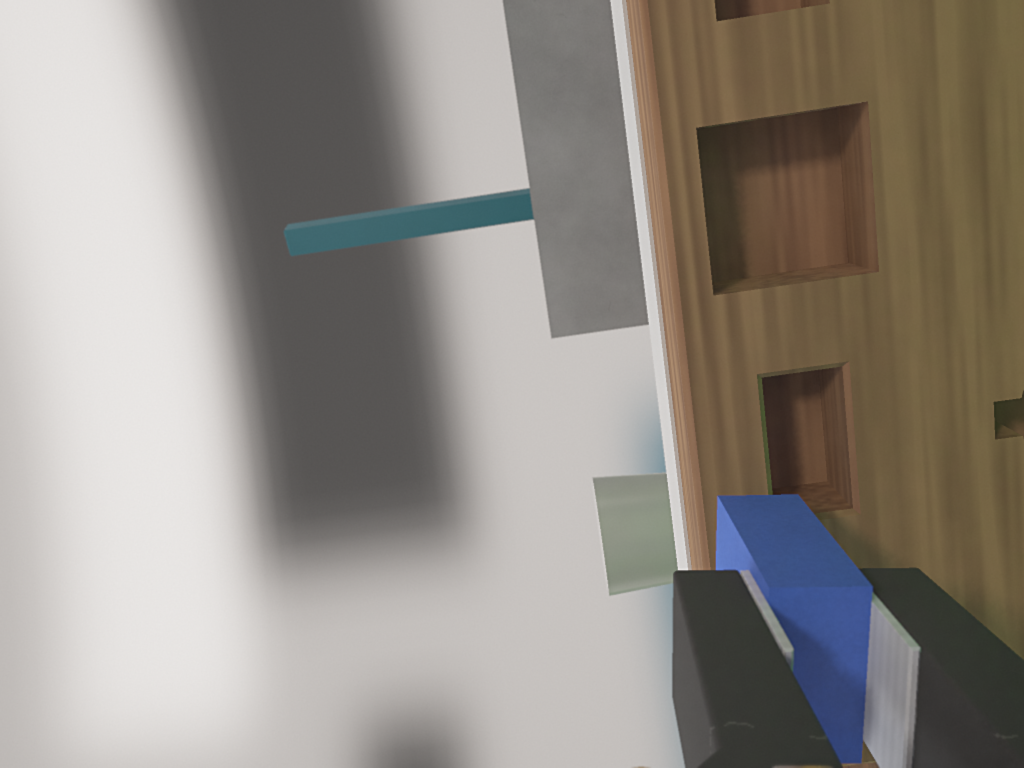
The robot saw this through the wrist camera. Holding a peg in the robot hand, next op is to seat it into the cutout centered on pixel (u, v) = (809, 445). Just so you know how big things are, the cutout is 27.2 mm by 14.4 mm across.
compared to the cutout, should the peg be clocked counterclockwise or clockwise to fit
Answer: counterclockwise
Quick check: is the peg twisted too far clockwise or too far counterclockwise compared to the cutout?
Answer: clockwise
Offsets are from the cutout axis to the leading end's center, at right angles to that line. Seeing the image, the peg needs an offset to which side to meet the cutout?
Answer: The right
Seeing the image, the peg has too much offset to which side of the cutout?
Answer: The left
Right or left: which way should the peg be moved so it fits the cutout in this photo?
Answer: right
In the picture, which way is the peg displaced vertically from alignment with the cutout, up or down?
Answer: Down
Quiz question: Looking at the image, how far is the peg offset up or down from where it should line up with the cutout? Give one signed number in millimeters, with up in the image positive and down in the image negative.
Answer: -18.3 mm
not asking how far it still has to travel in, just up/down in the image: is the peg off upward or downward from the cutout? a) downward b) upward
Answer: a
